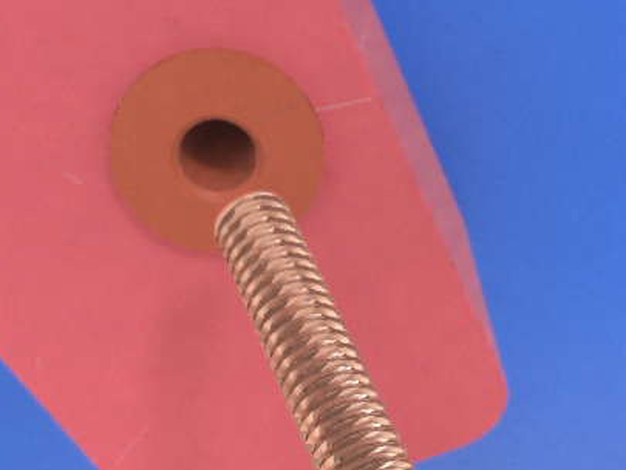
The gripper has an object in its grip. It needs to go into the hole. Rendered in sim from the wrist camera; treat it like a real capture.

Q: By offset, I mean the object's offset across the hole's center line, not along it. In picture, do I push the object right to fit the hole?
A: No

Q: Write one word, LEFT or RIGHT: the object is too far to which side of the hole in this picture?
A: RIGHT

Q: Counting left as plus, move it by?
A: 3.7 mm

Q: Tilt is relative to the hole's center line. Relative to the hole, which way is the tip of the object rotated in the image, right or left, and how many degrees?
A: Left, 21 degrees

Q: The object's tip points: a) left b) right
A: a

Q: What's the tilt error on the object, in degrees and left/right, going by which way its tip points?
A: 21° left

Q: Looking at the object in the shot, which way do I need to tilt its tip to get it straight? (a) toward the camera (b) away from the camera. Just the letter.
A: b

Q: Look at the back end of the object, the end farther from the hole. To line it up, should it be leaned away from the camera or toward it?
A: Toward it
